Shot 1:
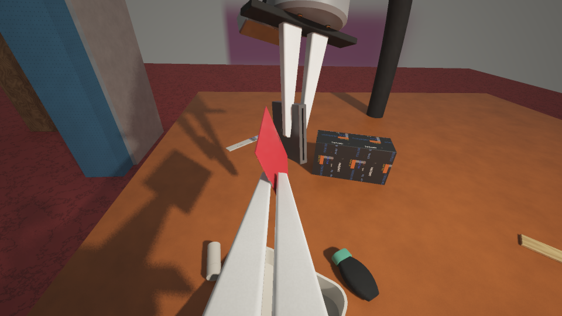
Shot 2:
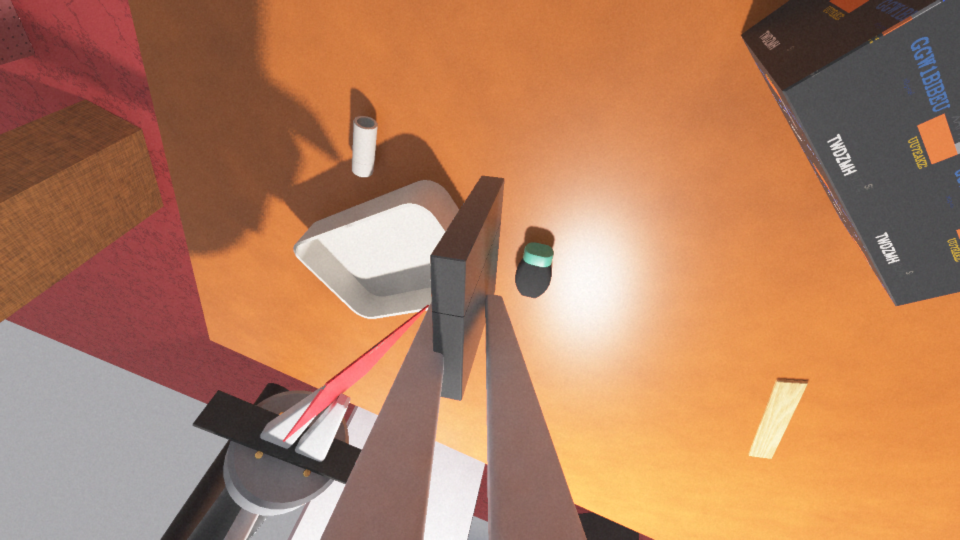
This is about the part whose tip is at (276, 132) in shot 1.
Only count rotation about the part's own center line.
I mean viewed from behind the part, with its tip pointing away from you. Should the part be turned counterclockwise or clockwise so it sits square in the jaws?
Clockwise
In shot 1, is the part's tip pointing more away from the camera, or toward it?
Away
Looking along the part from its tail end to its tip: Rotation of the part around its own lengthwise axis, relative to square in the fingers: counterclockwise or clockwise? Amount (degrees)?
Counterclockwise, 24.6°
